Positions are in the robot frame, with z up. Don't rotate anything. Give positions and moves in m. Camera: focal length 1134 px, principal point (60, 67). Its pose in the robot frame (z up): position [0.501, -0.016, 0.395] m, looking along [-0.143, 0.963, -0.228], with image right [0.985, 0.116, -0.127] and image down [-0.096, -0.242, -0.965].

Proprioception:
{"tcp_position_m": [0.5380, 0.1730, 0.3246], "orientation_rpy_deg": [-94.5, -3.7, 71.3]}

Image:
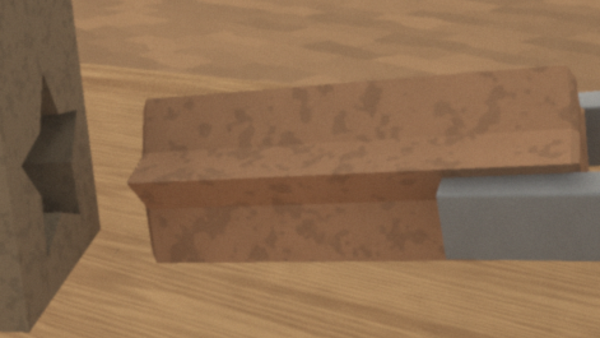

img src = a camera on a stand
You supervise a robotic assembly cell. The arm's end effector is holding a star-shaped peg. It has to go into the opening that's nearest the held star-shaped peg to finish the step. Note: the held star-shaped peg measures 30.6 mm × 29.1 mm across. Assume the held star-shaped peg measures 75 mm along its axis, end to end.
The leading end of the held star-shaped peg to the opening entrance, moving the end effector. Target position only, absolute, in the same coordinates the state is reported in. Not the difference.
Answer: [0.5215, 0.1569, 0.3348]

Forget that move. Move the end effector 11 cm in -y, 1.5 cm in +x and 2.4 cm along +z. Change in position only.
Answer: [0.0150, -0.1100, 0.0240]
